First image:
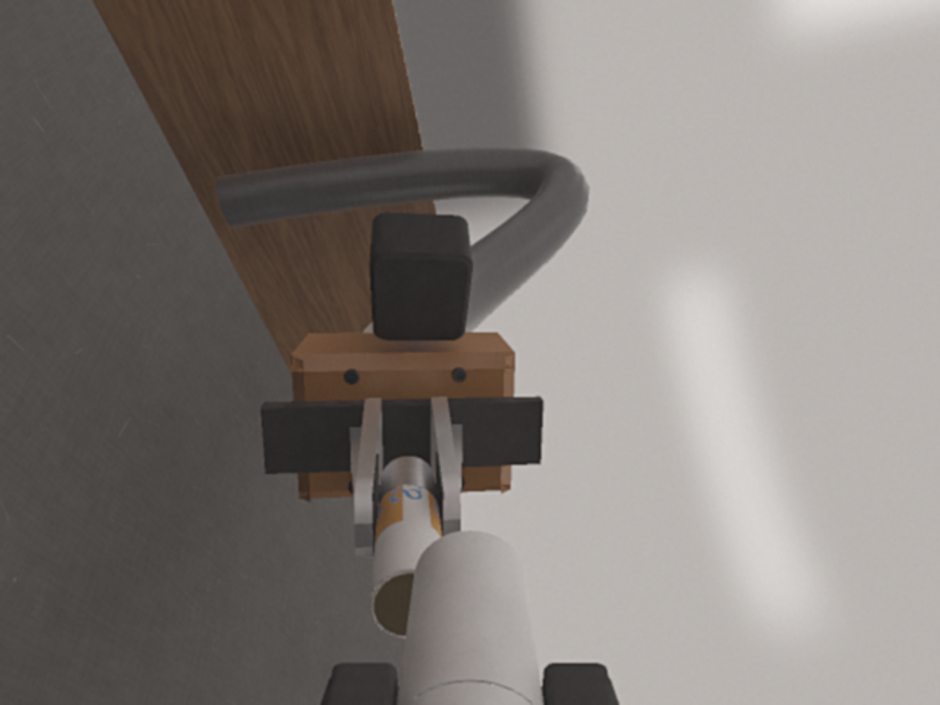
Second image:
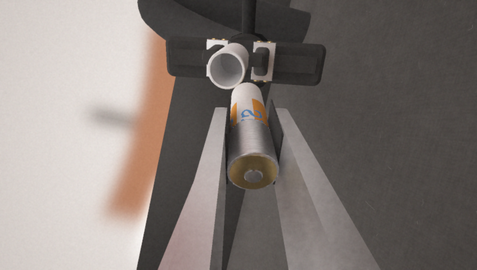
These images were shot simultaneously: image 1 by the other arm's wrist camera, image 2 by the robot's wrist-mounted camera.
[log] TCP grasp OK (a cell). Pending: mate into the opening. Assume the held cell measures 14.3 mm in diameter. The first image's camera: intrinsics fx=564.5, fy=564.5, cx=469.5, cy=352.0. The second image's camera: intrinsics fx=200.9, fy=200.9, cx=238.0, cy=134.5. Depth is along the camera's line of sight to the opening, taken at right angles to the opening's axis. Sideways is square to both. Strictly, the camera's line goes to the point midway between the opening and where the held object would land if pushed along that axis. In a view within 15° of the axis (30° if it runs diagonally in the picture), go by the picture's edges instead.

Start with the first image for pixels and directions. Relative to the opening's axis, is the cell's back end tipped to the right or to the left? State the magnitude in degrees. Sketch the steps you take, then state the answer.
Leading end at [409, 605]
50 mm back along its center line: [407, 481]
If it were straight, that would be at [429, 465]
The difference has a component of 20.5 px to the left
At about 3.79 px/mm, that's 20.5 / 3.79 = 5.4 mm
Its back end leans asin(5.4 / 50) = 6° that way, so its leading end points to the right
Answer: Left, 6 deg

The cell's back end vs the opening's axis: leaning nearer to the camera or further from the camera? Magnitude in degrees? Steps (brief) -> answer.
Leading end at [409, 605]
50 mm back along its center line: [407, 481]
If it were straight, that would be at [429, 465]
The difference has a component of 15.8 px further from the camera
At about 3.34 px/mm, that's 15.8 / 3.34 = 4.7 mm
Its back end leans asin(4.7 / 50) = 5° that way, so its leading end points nearer to the camera
Answer: Further, 5 deg

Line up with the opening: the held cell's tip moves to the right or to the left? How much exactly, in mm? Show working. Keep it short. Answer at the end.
Leading end at [409, 605], opening at [469, 576]
Gap along the axis ≈ 4.9 mm
Pushed straight in, it lands at [406, 626]
Its miss has a component of 59.1 px to the left
Scale that way ≈ 5.95 px/mm
Offset = 59.1 / 5.95 = 9.9 mm
Answer: Right, 9.9 mm

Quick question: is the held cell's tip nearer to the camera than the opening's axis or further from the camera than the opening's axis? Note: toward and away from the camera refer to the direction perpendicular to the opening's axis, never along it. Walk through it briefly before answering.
The first image: leading end at [409, 605], opening at [469, 576]
The second image: leading end at [246, 96], opening at [226, 70]
Let g be the gap along the axis, d the offset away from the first image's camera, and s the offset to the right in the first image
s ≈ -9.9 mm
In the first image it looks -4.8 mm out along the axis: 0.64 g - 0.77 d - 0.06 s = -4.8
In the second image it looks 3.3 mm out along the axis: 0.27 g + 0.74 d + 0.62 s = 3.3
Solving: g = 4.8 mm, d = 11.0 mm
Answer: Further
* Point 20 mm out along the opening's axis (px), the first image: [469, 507]
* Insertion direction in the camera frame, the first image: [0.00, 0.31, -0.95]
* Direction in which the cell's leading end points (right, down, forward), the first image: [0.12, 0.22, -0.97]
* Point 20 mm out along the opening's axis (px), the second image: [217, 81]
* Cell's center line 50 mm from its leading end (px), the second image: [253, 173]
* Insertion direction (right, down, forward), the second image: [0.11, -0.49, 0.86]
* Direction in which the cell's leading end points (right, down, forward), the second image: [0.00, -0.57, 0.82]
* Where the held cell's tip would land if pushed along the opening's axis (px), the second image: [247, 93]

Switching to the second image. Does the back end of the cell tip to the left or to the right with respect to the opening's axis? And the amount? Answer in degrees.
Right, 8 deg

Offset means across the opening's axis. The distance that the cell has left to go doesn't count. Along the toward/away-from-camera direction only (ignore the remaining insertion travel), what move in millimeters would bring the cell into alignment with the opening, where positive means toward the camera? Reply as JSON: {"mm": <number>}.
{"mm": 5.9}

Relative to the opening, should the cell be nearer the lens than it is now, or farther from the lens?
Nearer
